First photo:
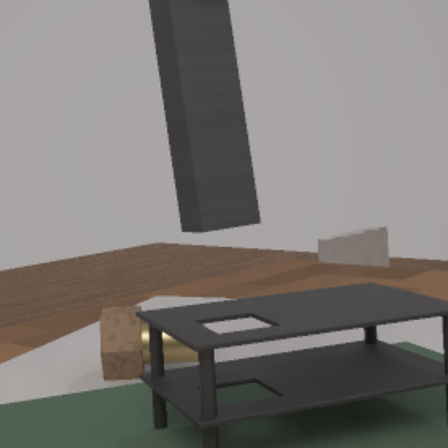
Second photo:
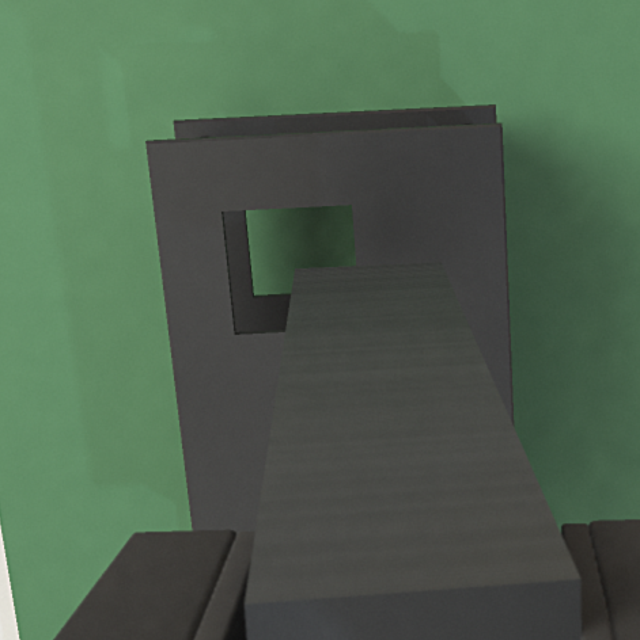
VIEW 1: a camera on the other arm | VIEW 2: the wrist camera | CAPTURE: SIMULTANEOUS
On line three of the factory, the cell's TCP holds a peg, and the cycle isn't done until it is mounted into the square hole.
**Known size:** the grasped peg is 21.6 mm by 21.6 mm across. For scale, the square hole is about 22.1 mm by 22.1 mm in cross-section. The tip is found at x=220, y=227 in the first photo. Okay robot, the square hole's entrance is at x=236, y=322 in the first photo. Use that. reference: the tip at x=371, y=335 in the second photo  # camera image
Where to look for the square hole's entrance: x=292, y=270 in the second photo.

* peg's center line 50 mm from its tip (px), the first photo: x=200, y=87
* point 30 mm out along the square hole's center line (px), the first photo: x=231, y=233
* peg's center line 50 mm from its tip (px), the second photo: x=385, y=446
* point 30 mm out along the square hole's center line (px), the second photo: x=270, y=323
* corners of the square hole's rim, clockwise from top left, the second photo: x=221, y=211, x=351, y=204, x=361, y=328, x=234, y=334
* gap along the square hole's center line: 30 mm
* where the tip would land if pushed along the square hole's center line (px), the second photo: x=380, y=281
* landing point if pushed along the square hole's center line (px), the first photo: x=225, y=313

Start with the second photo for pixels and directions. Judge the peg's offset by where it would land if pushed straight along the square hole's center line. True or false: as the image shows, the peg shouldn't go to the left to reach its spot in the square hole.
False

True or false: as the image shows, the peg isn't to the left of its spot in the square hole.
True

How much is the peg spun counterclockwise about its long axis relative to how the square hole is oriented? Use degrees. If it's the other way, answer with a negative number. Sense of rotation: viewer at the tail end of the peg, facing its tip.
-1

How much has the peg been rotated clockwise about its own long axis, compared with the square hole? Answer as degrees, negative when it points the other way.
1

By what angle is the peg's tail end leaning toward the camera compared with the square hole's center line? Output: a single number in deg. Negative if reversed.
5

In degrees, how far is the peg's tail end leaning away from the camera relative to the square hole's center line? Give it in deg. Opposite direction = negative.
-5

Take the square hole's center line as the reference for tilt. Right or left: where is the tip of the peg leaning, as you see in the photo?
left

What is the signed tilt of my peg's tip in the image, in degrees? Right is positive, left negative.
-3°

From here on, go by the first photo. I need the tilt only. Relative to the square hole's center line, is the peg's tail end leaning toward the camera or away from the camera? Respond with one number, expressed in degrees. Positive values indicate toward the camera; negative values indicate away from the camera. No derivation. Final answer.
-3

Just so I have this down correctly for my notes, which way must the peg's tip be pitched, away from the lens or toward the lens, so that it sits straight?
Away
